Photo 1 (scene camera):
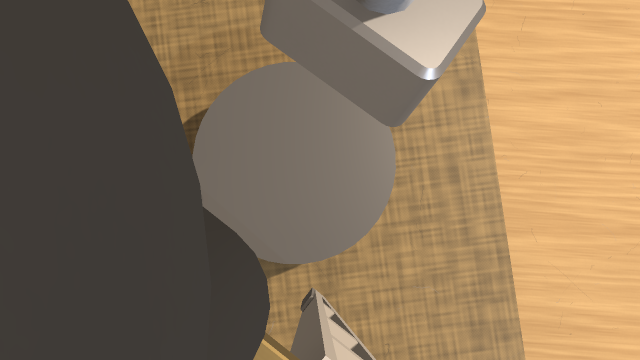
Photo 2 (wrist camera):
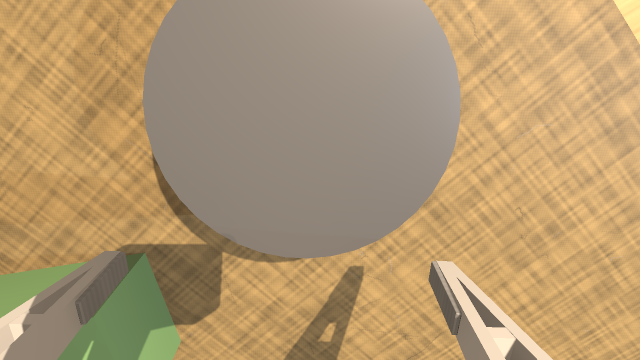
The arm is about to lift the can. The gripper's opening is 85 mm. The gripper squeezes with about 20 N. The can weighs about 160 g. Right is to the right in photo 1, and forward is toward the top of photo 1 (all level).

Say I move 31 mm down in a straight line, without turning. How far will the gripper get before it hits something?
All the way
